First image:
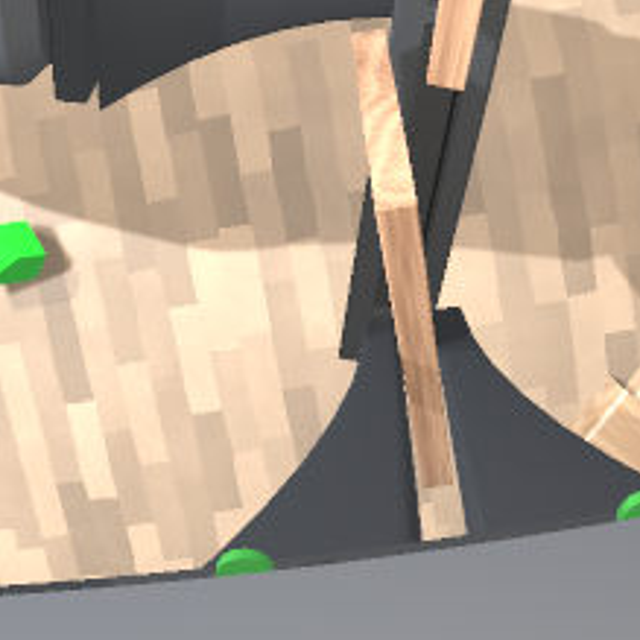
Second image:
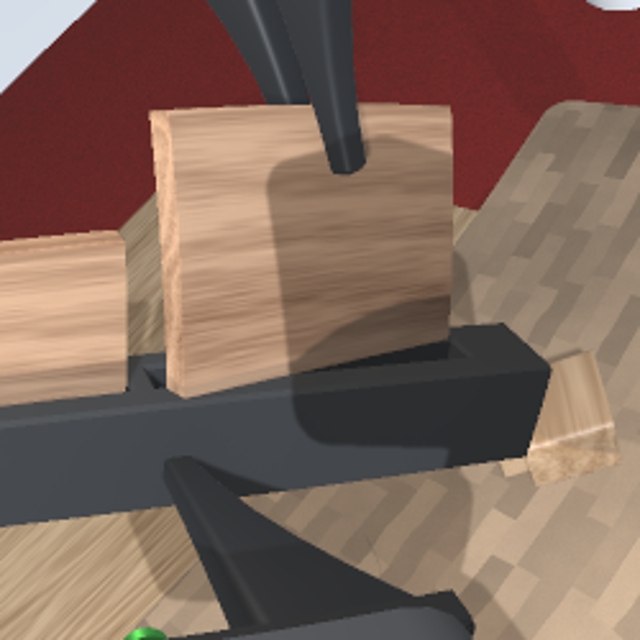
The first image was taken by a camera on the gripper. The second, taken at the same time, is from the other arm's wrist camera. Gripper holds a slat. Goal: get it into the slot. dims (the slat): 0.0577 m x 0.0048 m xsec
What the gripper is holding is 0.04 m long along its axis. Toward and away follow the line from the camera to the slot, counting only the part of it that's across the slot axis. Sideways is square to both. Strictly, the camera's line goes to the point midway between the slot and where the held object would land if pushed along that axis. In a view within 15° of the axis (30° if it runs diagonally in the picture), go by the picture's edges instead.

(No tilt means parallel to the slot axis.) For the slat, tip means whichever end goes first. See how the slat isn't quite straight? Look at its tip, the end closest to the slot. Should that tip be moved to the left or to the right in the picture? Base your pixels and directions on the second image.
Left

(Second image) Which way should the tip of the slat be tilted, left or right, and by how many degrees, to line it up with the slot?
Left, 6 degrees

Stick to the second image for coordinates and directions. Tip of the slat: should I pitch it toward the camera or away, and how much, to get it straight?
Away, 11°

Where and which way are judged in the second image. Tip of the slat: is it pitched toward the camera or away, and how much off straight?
Toward, 11°

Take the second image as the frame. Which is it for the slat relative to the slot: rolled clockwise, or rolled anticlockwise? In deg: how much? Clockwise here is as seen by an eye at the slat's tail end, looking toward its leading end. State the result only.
anticlockwise, 15°

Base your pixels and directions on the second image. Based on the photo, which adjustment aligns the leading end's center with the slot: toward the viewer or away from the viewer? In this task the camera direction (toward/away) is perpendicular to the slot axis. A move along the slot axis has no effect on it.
away

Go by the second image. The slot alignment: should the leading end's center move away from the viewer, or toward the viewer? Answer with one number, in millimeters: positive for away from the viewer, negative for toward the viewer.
5
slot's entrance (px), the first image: [418, 187]
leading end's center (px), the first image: [392, 183]
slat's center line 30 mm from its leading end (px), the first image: [413, 317]
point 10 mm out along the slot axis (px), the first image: [412, 225]
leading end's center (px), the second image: [324, 361]
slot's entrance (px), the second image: [319, 359]
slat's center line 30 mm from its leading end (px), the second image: [323, 170]
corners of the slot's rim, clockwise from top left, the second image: [146, 366], [451, 337], [469, 355], [156, 386]
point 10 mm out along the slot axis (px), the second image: [326, 303]
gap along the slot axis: 2 mm
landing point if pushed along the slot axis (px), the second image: [322, 373]
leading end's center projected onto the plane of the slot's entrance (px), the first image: [393, 175]
